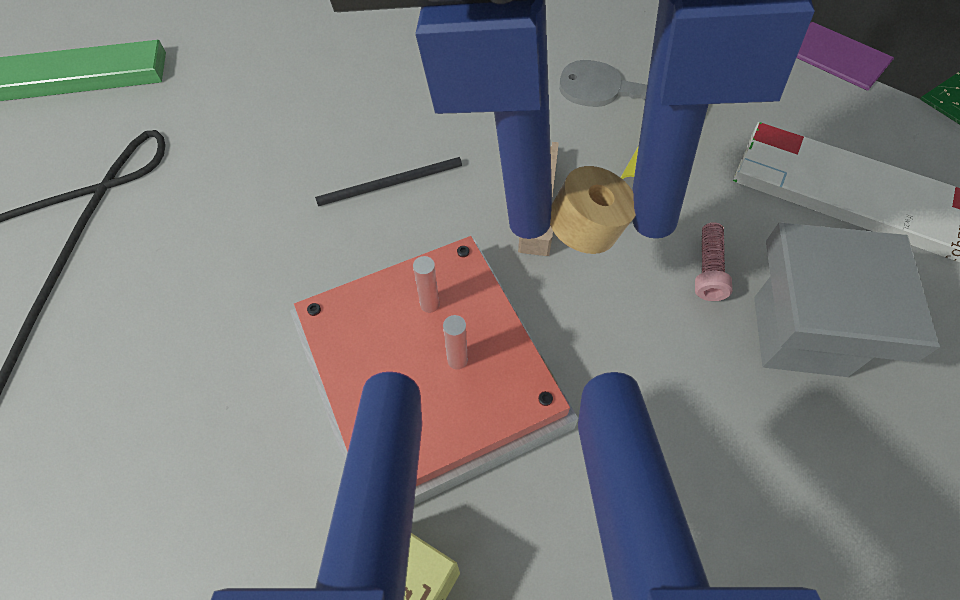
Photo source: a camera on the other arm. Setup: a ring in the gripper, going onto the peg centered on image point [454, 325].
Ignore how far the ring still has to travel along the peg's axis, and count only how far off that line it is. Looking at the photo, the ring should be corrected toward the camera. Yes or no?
Yes

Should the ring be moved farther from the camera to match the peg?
No

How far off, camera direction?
25.9 mm too far from the camera.

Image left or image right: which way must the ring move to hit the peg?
Image left

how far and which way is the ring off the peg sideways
32.9 mm right

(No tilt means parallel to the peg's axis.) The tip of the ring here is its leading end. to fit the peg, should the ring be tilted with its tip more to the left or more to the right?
right

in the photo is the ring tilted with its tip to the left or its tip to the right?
left

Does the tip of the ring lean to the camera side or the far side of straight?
It leans to the camera side, by 3°.

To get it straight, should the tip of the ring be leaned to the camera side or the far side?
Lean it 3° to the far side.

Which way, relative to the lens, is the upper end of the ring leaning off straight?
Away from the lens
